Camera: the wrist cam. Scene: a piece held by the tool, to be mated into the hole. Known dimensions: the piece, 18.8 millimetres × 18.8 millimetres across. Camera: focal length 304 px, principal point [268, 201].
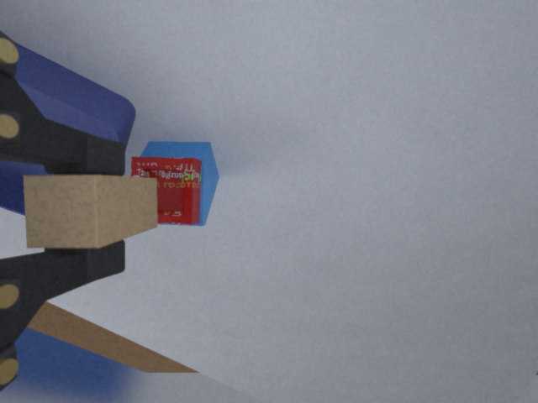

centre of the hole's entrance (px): [161, 190]
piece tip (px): [133, 202]
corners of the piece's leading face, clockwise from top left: [108, 178], [156, 178], [158, 227], [110, 226]
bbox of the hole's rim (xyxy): [140, 168, 182, 212]
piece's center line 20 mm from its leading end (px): [103, 206]
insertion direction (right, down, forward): [0.11, 0.00, 0.99]
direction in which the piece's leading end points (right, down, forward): [0.03, -0.06, 1.00]
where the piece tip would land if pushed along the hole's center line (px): [163, 202]
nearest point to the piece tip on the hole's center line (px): [130, 187]
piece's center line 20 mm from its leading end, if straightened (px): [98, 202]

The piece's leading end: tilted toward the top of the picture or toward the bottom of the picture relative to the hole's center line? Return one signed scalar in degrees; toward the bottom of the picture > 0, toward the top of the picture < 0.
-3

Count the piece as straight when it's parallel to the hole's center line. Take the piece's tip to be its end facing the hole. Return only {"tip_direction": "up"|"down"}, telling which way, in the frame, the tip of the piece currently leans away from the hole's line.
{"tip_direction": "up"}

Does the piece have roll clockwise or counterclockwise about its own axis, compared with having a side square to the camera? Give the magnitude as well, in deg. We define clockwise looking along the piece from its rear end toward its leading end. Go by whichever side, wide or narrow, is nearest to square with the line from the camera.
clockwise, 7°

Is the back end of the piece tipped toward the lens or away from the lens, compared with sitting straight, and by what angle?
Toward the lens, 5°

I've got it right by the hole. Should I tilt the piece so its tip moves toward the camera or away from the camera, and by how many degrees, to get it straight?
Tip toward the camera, 5°

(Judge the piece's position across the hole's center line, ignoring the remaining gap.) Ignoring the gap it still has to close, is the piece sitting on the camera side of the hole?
Yes

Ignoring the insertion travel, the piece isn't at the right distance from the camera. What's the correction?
Move it farther from the camera.

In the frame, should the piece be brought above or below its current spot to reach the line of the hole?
Above

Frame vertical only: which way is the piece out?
Toward the bottom
